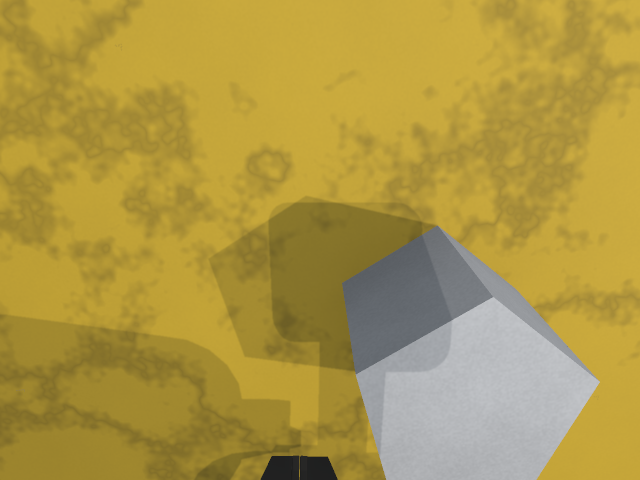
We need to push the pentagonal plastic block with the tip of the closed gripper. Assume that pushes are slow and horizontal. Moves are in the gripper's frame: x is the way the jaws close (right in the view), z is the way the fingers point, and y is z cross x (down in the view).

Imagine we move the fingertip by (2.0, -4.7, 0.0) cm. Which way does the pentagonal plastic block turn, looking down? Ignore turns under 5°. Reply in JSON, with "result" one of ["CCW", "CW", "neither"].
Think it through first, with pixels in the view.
The push goes from (299, 462) to (376, 324).
In the view, it goes mostly up.
The center of mass is at (445, 353). Projected to the push's height, it's at (433, 327).
The push's line passes left of the center of mass.
Pushing up, left of the center of mass, turns it clockwise.
Answer: {"result": "CW"}

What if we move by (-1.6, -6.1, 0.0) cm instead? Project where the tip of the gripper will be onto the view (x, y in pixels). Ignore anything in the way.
(243, 272)
